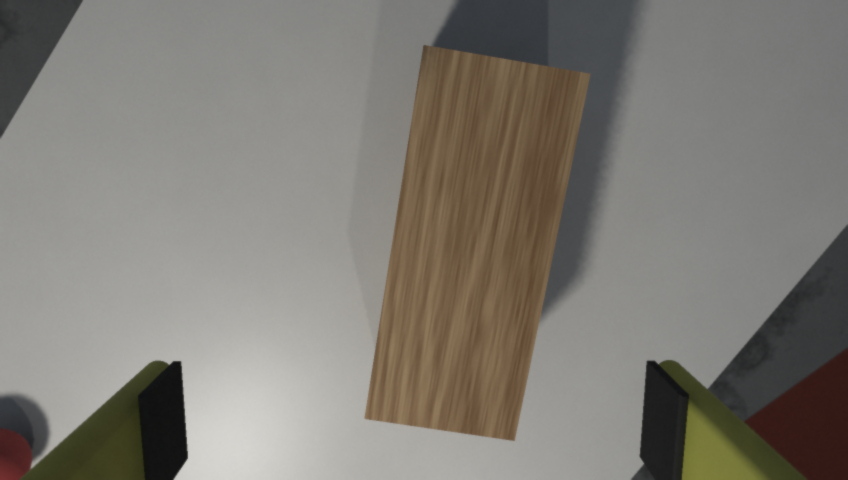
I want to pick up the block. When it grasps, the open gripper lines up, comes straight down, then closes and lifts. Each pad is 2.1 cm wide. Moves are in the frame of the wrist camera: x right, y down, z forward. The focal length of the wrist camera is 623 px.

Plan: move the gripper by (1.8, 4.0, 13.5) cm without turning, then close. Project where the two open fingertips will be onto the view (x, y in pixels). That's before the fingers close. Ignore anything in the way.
(351, 417) and (571, 416)

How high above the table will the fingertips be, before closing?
2.5 cm

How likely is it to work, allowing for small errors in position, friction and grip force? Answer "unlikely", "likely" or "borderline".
unlikely

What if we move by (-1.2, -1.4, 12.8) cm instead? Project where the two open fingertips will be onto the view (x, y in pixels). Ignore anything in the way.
(276, 289) and (502, 290)

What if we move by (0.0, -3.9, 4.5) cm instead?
(248, 221) and (585, 222)

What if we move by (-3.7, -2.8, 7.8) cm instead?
(163, 259) and (446, 259)
